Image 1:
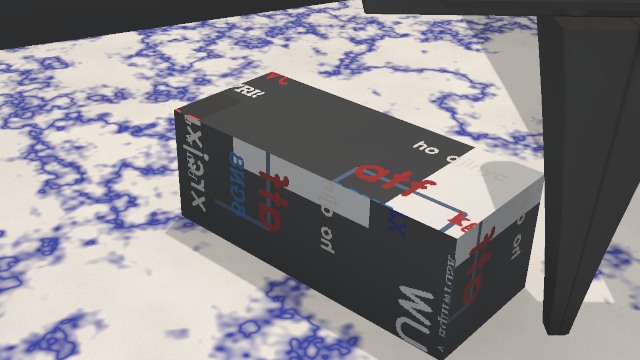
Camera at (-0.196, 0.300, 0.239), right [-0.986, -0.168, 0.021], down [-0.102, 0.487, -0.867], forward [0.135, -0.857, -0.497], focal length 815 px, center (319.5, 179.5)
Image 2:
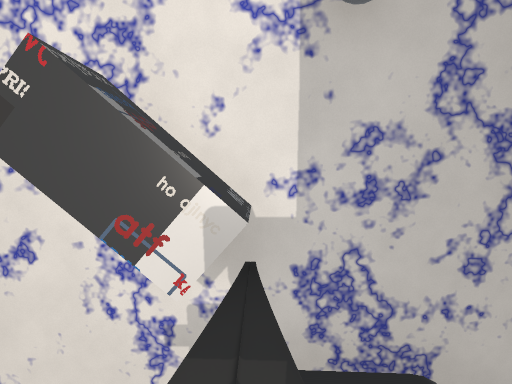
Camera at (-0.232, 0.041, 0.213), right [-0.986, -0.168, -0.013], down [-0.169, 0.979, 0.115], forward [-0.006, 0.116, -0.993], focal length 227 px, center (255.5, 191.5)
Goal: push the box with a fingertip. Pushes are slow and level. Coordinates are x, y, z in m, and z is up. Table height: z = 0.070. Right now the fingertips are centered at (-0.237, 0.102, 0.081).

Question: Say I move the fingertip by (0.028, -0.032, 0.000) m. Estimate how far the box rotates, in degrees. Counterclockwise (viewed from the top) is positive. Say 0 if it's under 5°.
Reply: 9

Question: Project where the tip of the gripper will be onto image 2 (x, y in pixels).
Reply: (213, 206)

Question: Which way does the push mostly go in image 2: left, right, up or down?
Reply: up

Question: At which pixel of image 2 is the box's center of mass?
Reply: (134, 173)
